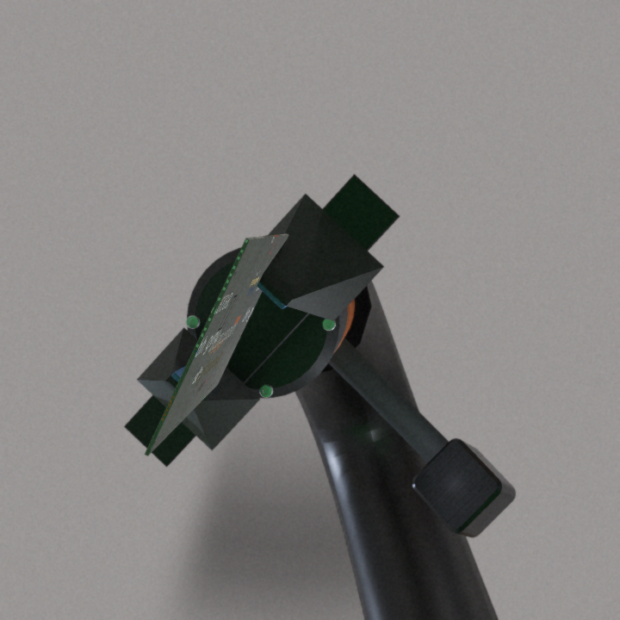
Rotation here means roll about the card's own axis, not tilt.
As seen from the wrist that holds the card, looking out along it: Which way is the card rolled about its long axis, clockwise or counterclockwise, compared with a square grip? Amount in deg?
clockwise, 17°

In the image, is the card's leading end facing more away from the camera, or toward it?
toward
